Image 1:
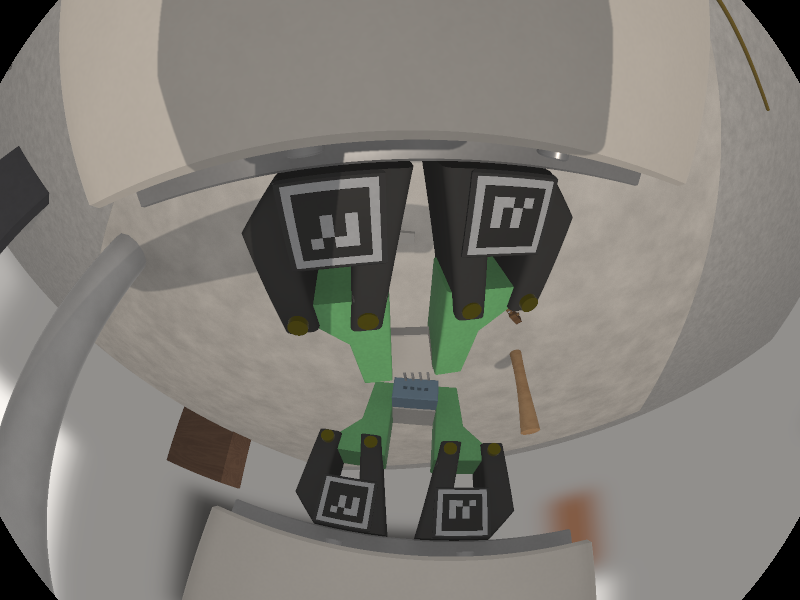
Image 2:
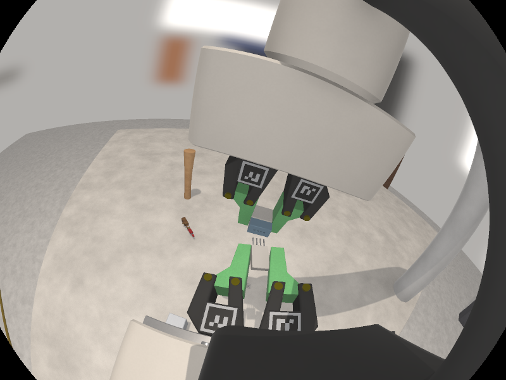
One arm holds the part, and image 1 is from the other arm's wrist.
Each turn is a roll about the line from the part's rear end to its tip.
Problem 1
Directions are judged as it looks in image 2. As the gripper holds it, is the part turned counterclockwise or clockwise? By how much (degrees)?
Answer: clockwise, 14°
